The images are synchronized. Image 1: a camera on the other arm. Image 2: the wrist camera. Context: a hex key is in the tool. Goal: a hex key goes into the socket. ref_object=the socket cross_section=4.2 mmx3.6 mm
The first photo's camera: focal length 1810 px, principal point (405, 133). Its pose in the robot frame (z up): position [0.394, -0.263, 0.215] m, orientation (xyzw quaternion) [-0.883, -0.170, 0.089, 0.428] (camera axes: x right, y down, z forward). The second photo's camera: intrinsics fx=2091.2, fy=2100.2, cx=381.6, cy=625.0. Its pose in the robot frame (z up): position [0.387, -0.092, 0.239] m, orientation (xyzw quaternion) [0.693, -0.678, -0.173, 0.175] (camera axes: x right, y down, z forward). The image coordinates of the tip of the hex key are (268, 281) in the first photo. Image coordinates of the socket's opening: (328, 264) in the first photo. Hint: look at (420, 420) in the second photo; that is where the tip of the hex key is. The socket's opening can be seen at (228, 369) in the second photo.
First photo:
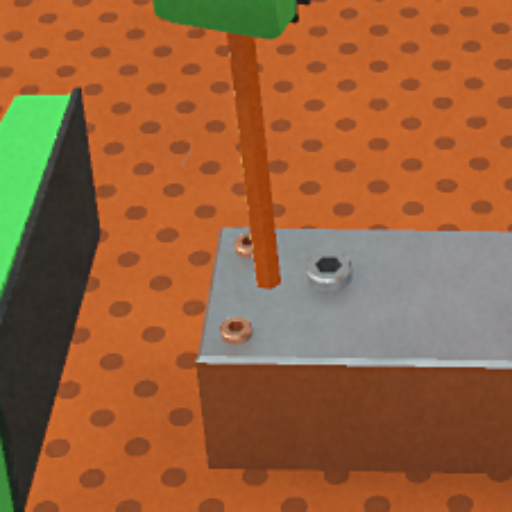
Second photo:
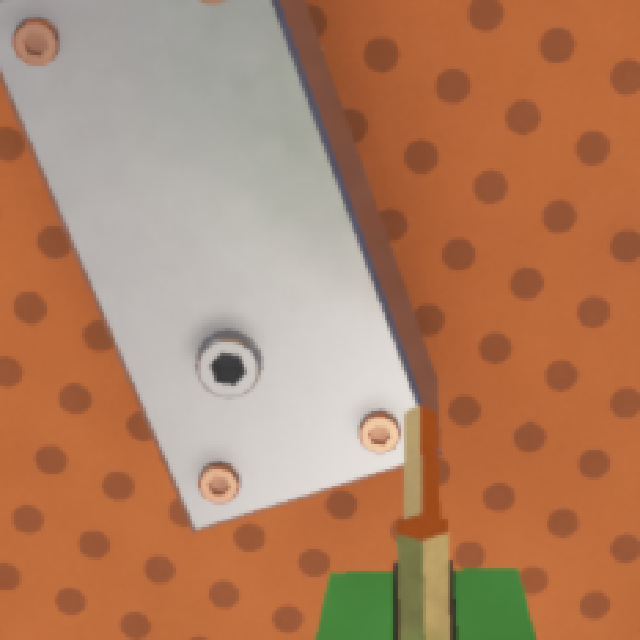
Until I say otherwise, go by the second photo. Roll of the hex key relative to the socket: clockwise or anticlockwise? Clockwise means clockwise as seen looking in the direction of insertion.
clockwise
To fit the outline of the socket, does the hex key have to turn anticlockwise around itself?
yes
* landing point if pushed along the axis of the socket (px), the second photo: (418, 368)
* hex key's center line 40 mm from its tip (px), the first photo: (242, 48)
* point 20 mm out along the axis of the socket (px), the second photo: (214, 443)
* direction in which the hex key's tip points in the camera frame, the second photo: [0.01, -0.50, 0.87]
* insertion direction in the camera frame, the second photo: [0.00, -0.48, 0.88]
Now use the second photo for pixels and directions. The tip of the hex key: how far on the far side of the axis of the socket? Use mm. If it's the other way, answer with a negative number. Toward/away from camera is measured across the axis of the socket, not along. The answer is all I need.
-1.8
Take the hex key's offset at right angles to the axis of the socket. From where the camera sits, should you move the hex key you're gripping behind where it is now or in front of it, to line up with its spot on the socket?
Behind
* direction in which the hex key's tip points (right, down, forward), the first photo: [0.04, 0.79, 0.61]
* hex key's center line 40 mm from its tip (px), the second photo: (424, 615)
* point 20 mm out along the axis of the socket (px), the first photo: (323, 164)
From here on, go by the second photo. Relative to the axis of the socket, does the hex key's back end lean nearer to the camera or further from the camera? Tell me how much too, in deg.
further, 2°
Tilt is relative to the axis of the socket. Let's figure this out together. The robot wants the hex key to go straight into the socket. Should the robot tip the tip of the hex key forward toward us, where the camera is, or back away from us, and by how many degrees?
Back away from us, 2 degrees.
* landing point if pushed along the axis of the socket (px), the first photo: (274, 355)
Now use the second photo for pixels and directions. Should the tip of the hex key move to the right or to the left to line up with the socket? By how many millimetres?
left, 20.6 mm
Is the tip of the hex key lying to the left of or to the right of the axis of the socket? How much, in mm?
right, 20.6 mm
